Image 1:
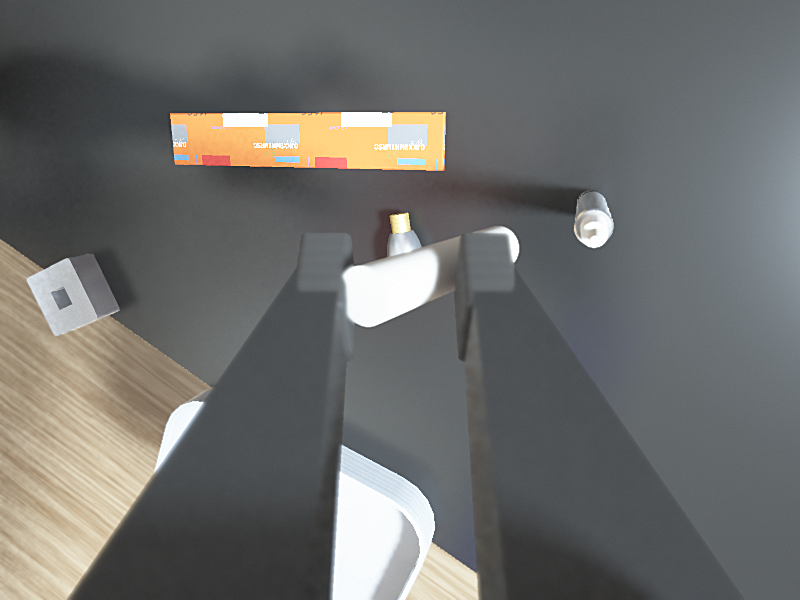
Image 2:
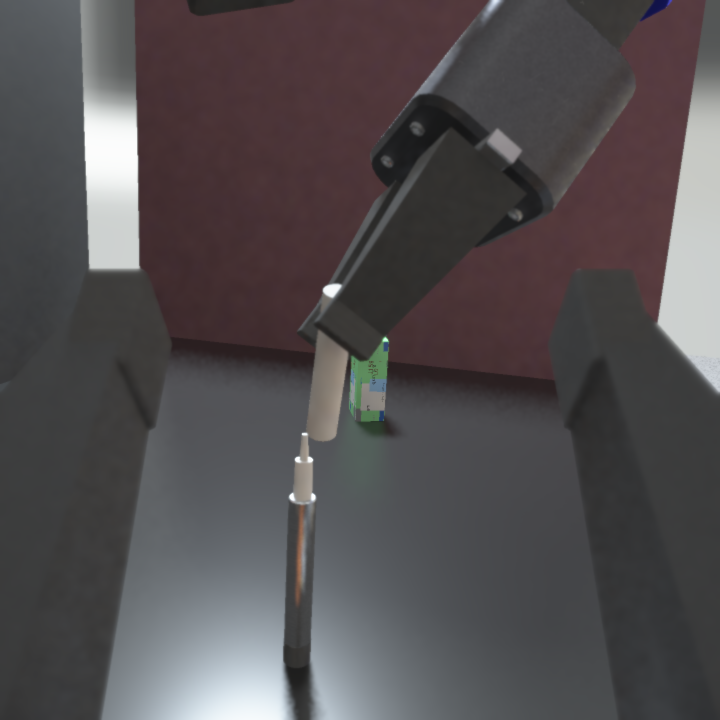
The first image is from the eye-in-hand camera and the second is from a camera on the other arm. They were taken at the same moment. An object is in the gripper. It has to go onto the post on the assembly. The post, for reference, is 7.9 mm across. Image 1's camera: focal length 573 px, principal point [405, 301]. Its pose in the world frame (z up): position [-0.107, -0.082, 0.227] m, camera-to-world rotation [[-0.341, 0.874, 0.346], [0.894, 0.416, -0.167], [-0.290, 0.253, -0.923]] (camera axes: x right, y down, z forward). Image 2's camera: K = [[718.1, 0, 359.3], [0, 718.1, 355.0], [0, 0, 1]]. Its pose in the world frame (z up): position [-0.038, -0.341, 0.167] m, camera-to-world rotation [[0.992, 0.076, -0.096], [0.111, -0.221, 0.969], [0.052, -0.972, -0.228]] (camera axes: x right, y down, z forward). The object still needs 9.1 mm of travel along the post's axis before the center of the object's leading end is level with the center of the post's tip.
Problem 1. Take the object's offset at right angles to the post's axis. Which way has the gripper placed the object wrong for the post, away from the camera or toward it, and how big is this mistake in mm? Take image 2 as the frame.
Toward the camera, 23.3 mm.
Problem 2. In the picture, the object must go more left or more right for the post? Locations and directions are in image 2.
More left
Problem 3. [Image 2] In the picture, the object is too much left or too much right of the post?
Too much right
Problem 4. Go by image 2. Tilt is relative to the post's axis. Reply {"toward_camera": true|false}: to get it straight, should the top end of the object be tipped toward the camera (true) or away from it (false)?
{"toward_camera": false}
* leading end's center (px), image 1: [498, 247]
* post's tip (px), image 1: [594, 240]
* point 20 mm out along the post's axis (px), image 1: [596, 254]
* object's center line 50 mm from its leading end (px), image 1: [388, 287]
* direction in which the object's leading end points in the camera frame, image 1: [0.56, -0.23, 0.80]
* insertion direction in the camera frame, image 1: [0.29, -0.25, 0.92]
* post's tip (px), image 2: [304, 434]
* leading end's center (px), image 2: [321, 432]
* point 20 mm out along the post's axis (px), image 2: [306, 386]
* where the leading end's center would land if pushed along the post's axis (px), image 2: [320, 455]
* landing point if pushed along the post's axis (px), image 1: [503, 241]
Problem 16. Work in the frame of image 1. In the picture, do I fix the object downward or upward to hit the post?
Fix it upward in the picture.
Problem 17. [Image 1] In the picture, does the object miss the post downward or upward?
It misses downward in the picture.
